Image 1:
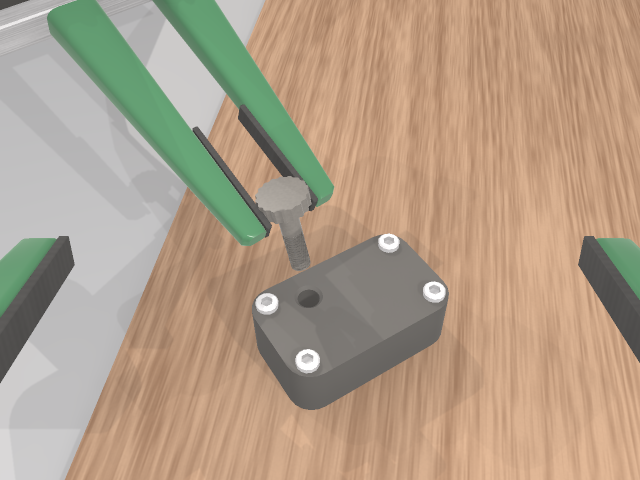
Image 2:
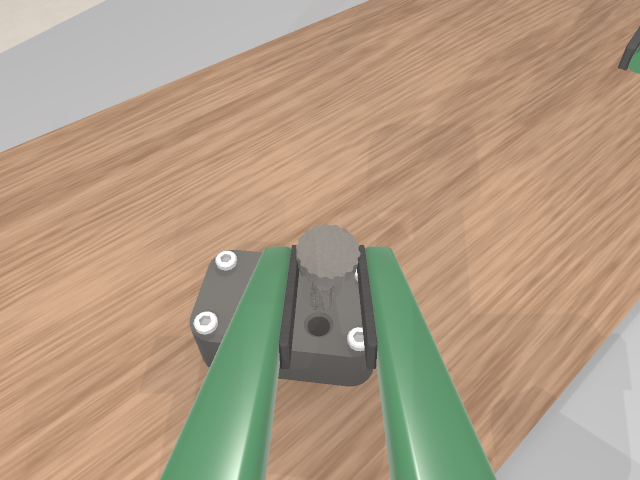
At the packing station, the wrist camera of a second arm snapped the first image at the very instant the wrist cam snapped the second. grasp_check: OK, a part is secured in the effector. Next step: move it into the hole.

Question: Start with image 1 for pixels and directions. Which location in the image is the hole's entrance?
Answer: (308, 296)
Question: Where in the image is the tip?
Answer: (300, 264)
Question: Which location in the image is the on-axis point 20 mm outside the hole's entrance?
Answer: (306, 253)
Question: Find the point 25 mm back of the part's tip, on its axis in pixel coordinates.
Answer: (283, 199)
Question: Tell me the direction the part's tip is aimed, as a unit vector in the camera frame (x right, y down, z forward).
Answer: [0.16, 0.71, 0.69]
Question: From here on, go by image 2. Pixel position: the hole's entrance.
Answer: (318, 324)
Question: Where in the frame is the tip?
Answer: (320, 303)
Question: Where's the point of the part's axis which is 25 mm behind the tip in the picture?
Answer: (327, 255)
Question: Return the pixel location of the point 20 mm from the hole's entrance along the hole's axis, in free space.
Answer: (317, 284)
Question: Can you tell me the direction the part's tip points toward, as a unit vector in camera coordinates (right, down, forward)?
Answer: [-0.08, 0.53, 0.84]
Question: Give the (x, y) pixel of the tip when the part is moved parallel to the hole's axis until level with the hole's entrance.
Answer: (321, 330)
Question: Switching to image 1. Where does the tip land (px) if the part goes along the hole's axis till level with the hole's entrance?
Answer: (302, 293)
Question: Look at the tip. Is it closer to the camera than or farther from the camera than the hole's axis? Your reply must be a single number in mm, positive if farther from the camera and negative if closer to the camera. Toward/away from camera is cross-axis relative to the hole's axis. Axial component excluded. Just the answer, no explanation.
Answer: +1.2
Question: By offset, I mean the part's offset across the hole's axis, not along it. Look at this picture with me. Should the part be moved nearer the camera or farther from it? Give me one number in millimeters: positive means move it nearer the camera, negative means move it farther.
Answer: +1.2 mm
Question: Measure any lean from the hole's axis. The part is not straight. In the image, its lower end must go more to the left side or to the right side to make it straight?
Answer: left
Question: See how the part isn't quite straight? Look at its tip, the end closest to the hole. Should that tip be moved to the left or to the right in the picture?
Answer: Left
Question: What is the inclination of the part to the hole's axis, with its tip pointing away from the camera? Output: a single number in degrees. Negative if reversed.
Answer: -4
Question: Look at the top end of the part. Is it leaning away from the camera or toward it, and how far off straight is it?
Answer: Away from the camera, 4 degrees
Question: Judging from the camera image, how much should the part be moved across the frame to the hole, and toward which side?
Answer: 1.8 mm toward the right
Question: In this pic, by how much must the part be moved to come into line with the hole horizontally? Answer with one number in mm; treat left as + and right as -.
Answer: -1.8 mm
